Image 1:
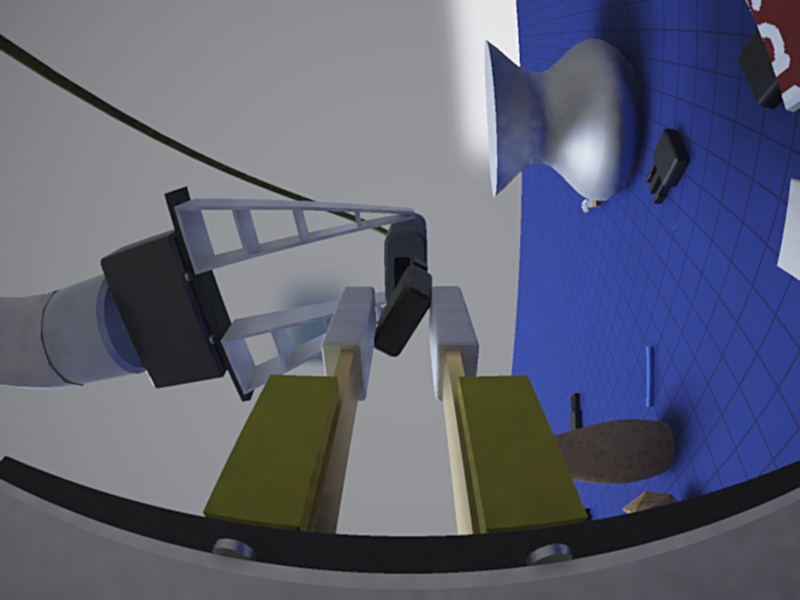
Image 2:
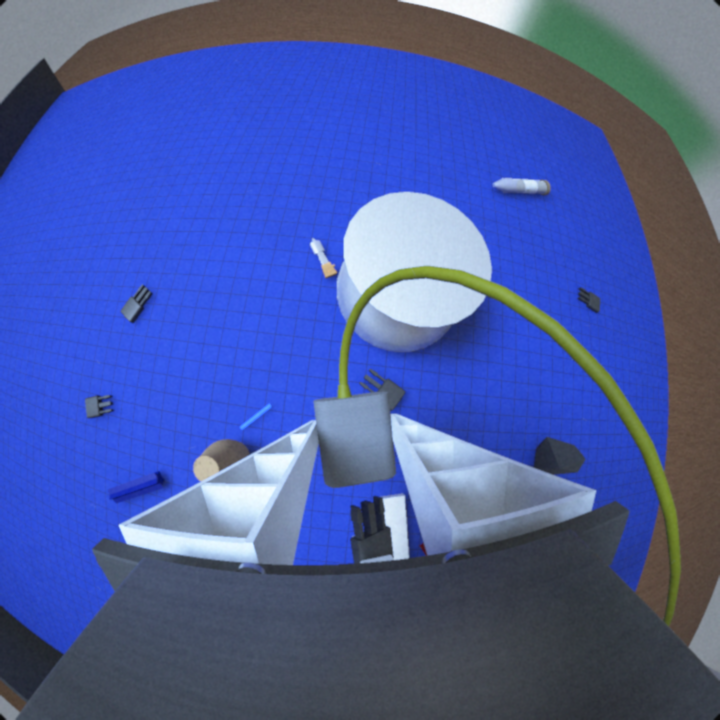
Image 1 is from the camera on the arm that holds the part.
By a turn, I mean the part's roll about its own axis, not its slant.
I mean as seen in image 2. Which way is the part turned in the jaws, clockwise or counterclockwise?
Counterclockwise
